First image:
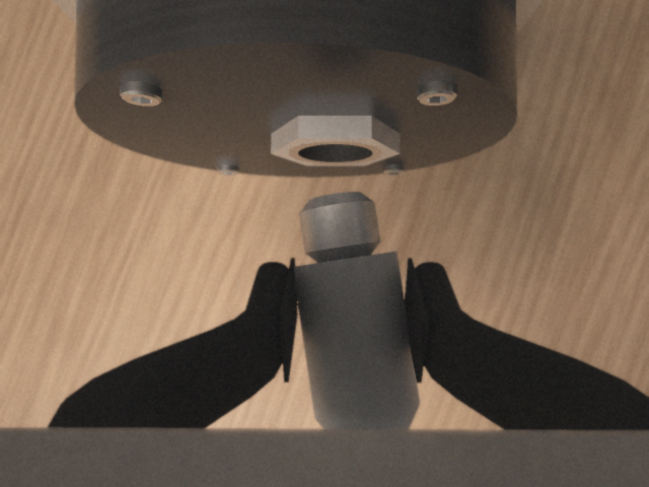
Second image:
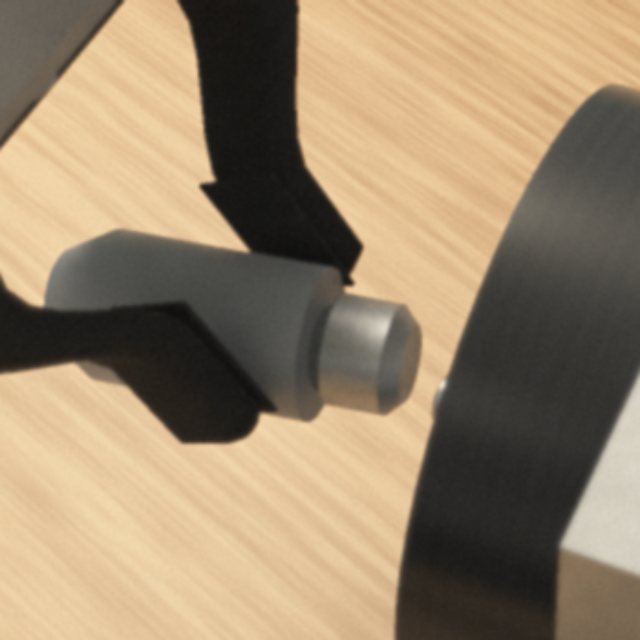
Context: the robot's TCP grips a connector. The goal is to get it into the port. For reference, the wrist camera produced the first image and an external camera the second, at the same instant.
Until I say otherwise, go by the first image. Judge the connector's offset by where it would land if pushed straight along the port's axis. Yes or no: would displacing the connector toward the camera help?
No
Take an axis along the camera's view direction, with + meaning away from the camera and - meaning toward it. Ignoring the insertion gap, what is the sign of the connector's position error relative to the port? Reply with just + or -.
-
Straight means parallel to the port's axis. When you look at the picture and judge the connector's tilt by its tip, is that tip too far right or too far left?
The tip is too far left.
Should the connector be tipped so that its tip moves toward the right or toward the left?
Its tip should move toward the right.
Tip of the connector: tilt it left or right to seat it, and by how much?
Right by 9°
